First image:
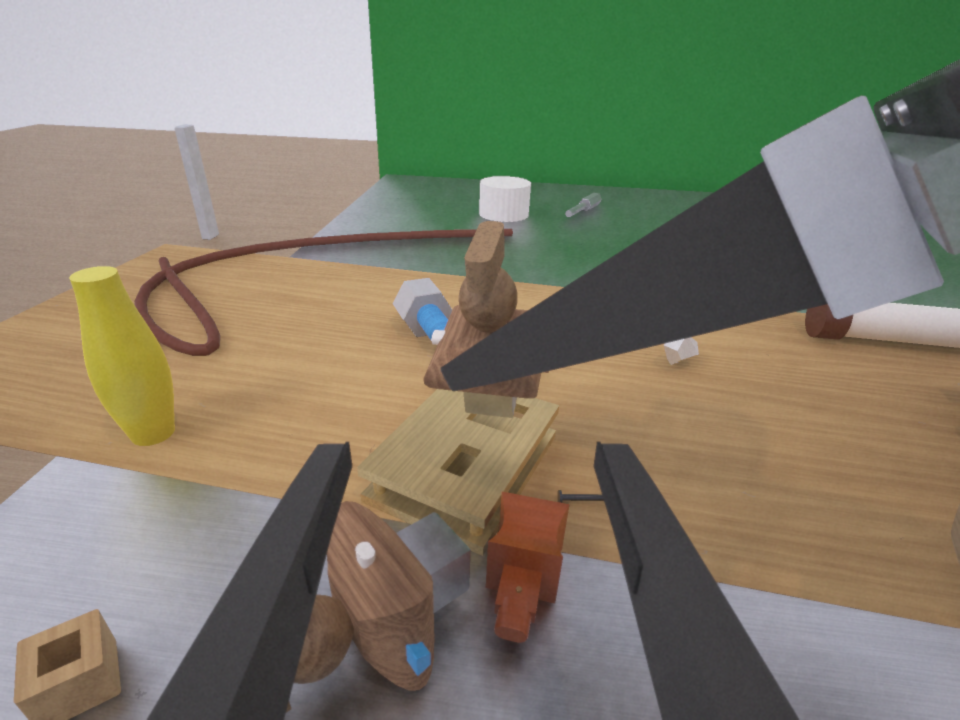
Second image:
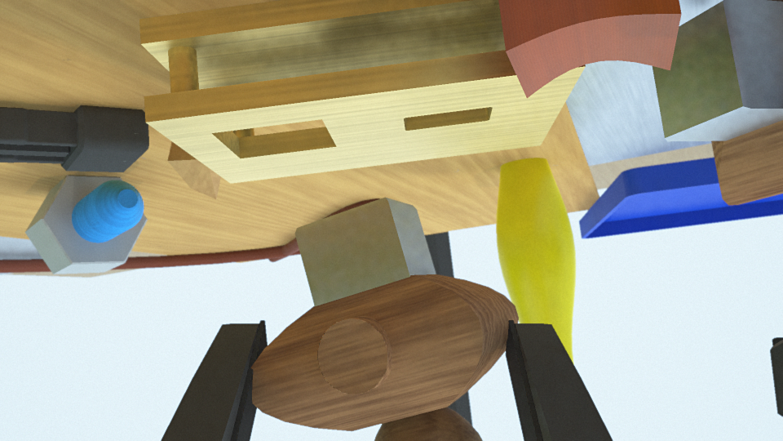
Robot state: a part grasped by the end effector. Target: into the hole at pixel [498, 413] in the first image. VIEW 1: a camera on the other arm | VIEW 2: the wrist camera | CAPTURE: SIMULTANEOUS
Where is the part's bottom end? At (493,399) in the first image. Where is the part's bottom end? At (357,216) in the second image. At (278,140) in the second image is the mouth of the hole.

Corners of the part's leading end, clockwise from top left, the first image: (476,382), (518,386), (511,418), (466,412)
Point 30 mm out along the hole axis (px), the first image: (501,353)
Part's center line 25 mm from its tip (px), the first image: (490,350)
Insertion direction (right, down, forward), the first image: [-0.02, 0.85, 0.53]
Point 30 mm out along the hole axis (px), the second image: (291,291)
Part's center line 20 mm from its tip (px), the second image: (386,319)
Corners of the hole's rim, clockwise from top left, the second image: (211,133), (322,119), (336,146), (240,158)
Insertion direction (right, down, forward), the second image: [-0.11, -0.98, 0.16]
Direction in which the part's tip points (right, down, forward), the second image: [-0.28, -0.95, 0.15]
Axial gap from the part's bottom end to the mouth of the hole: 0.0176 m
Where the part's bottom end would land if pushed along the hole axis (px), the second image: (347,126)
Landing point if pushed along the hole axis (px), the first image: (491,434)
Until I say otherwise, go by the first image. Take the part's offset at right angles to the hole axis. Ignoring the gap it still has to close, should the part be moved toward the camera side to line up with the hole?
No
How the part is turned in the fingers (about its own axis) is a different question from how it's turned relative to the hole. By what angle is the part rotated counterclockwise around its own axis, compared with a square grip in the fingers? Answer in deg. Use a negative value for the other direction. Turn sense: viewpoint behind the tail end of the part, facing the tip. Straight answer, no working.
19
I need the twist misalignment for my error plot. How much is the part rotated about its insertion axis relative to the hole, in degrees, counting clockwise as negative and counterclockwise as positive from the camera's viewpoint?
15°
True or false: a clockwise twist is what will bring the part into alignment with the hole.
True
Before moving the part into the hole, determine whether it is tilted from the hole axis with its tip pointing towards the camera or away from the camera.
Away
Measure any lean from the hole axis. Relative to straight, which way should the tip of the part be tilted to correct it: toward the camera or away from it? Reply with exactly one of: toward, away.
toward
